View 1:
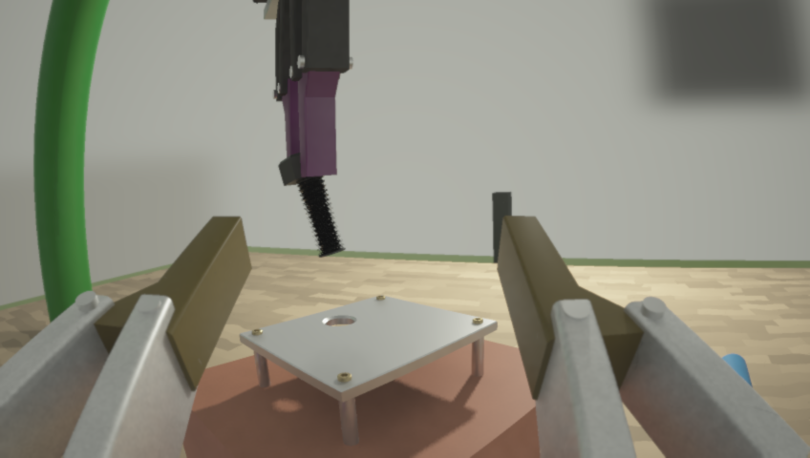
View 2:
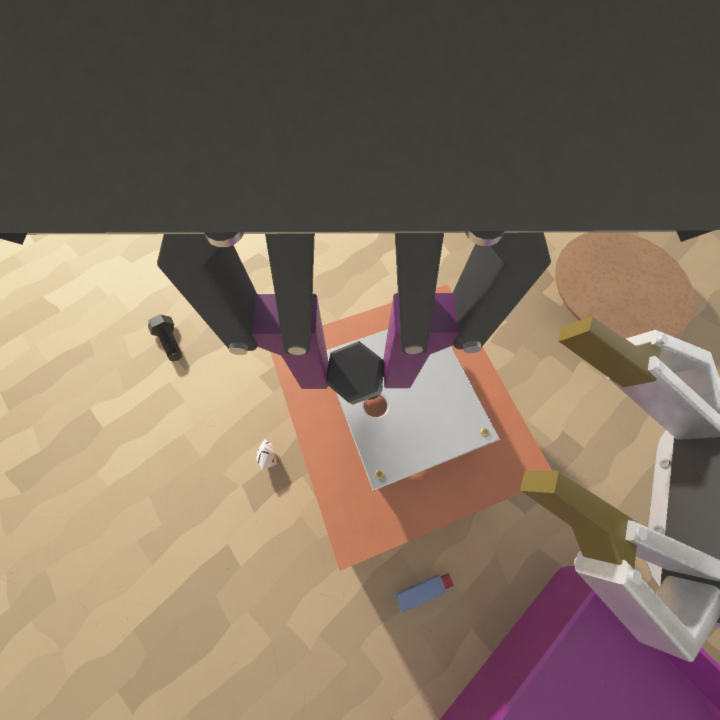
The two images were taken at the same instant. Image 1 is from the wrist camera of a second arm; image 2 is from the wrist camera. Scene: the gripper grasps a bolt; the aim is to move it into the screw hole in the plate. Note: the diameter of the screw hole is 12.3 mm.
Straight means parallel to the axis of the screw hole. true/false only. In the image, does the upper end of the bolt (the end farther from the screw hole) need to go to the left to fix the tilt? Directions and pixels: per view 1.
false
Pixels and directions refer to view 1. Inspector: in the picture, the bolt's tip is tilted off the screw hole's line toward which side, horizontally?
Right
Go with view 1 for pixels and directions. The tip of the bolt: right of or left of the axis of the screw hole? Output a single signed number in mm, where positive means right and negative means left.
-1
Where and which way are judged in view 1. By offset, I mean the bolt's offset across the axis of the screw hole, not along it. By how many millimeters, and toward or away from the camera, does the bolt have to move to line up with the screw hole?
4 mm toward the camera.
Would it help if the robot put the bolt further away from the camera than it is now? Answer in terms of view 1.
No
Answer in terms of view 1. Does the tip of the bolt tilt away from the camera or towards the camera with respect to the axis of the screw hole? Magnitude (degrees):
7° towards
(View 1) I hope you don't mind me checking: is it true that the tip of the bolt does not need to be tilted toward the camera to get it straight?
Yes
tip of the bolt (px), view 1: (332, 253)
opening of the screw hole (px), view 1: (339, 320)
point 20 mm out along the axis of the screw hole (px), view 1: (336, 273)
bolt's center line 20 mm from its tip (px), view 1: (317, 206)
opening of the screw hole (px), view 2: (375, 404)
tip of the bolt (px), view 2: (369, 386)
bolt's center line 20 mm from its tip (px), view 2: (363, 380)
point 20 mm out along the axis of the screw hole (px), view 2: (377, 392)
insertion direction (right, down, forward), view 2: [-0.01, 0.40, 0.92]
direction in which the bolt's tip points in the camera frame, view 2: [0.16, 0.20, 0.97]
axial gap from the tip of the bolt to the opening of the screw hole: 27 mm
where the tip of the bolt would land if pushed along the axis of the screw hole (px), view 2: (368, 404)
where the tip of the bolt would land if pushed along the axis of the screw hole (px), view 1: (337, 318)
